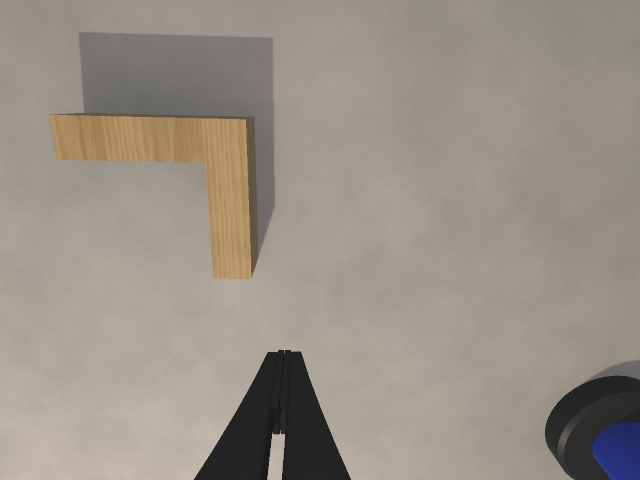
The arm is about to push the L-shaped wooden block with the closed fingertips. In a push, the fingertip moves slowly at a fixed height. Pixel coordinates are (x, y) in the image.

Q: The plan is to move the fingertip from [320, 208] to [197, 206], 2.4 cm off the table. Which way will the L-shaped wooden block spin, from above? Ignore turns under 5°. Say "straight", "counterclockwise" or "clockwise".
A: clockwise
